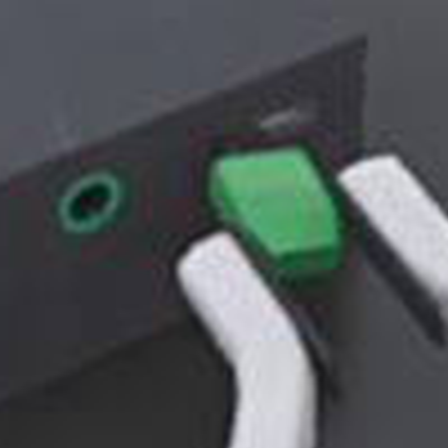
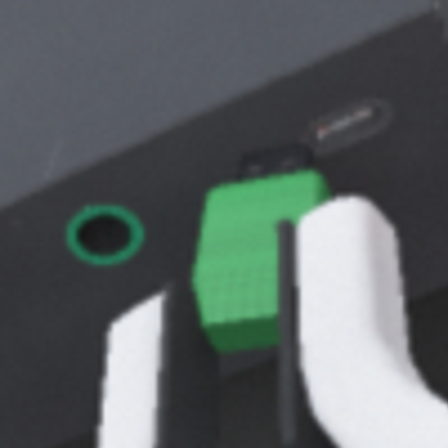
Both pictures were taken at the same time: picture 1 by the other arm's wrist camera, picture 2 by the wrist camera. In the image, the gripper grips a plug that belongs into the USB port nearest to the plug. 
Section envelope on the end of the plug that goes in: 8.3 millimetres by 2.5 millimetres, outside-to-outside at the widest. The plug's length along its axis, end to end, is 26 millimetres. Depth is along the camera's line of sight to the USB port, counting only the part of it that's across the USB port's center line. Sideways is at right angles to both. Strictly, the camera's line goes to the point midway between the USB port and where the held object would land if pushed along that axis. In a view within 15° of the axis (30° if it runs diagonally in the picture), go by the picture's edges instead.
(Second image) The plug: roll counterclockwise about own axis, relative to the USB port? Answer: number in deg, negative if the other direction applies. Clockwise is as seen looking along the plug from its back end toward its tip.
-6.6
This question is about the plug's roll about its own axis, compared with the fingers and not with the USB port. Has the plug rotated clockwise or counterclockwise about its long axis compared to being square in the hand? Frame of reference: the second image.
Clockwise
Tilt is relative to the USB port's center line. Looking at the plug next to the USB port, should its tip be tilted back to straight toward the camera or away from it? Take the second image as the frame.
Its tip should be tilted back away from the camera.
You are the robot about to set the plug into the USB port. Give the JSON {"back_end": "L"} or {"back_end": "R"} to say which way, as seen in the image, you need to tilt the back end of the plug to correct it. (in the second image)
{"back_end": "R"}
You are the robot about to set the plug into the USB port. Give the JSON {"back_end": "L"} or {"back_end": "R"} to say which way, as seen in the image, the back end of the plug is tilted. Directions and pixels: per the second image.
{"back_end": "L"}
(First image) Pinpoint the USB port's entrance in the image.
(282, 122)
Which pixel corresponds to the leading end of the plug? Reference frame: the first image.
(237, 140)
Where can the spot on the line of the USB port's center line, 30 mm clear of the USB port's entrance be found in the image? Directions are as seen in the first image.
(413, 245)
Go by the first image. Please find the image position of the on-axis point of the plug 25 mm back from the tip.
(303, 258)
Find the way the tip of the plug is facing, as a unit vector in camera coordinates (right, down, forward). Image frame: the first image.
[-0.32, -0.64, 0.70]
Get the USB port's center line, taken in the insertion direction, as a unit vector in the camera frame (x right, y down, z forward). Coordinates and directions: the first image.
[-0.53, -0.57, 0.62]
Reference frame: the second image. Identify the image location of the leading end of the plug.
(277, 153)
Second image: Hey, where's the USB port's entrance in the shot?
(346, 126)
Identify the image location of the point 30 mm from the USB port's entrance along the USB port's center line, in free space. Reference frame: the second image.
(401, 315)
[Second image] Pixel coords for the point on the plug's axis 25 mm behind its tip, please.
(255, 328)
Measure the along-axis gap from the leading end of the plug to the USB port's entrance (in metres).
0.0010 m
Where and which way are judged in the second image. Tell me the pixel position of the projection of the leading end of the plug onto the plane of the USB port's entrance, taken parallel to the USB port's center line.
(276, 148)
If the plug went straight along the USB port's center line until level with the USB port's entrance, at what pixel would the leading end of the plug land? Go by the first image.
(233, 136)
